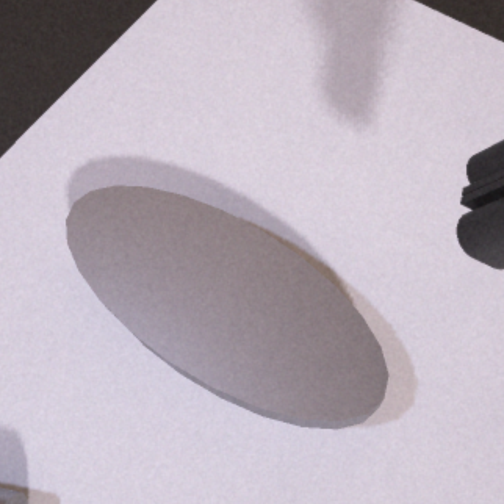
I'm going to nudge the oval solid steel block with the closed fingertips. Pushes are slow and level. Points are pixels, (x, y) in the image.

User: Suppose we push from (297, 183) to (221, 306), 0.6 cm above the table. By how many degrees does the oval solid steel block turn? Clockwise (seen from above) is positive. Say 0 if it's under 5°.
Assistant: 0
